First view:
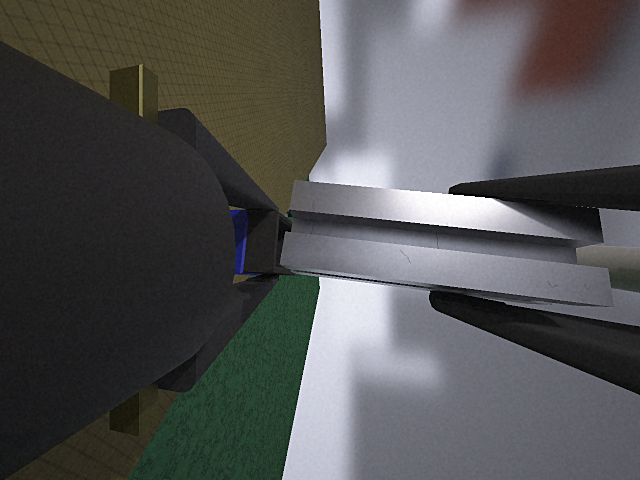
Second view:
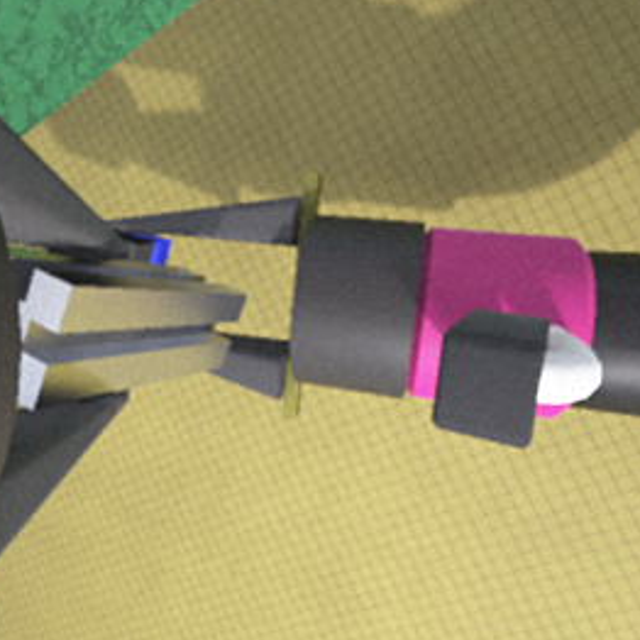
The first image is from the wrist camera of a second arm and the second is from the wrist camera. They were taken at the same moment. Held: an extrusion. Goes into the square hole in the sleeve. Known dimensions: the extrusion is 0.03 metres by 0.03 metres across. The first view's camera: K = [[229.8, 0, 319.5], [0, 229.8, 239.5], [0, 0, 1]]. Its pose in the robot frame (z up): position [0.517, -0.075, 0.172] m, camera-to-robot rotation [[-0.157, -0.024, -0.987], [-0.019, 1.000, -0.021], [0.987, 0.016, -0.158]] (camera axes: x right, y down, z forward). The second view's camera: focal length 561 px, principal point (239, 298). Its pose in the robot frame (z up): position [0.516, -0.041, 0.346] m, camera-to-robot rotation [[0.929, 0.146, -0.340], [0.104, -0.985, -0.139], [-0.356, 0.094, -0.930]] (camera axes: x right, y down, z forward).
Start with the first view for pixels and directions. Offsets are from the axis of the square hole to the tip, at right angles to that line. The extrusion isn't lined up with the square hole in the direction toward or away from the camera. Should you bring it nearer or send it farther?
Farther

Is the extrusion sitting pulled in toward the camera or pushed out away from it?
Pulled in toward the camera, 68 mm.

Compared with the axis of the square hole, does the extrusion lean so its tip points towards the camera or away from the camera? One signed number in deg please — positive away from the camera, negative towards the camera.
-9

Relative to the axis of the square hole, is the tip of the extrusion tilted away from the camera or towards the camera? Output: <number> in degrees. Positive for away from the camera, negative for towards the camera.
-9

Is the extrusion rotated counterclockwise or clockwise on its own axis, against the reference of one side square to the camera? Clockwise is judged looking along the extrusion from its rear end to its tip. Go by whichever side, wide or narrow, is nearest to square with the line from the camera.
clockwise

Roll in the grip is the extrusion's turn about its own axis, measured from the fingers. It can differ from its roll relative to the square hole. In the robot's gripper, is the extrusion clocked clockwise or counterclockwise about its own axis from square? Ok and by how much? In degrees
23° clockwise

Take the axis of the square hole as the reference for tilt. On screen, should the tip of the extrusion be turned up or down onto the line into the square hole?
down

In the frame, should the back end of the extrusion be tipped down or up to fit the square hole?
up

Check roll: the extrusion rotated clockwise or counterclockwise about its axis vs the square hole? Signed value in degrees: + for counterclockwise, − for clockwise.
-3

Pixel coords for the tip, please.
(294, 232)

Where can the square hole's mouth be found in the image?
(287, 246)

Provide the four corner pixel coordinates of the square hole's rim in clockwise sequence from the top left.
(280, 218), (296, 230), (293, 269), (276, 266)

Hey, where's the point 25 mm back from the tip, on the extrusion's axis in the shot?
(357, 239)

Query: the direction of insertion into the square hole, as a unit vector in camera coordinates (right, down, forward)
[-0.97, 0.00, 0.24]

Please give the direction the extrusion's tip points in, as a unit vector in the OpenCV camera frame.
[-0.99, -0.11, 0.09]

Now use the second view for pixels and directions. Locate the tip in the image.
(202, 316)

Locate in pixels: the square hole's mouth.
(89, 273)

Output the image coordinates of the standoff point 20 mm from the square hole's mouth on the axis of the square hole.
(65, 277)

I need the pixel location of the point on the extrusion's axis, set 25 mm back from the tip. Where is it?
(168, 317)

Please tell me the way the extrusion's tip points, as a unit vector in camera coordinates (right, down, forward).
[0.41, 0.01, 0.91]

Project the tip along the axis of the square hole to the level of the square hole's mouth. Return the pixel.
(225, 305)

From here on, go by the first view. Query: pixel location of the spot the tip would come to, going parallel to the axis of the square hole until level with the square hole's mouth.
(227, 233)
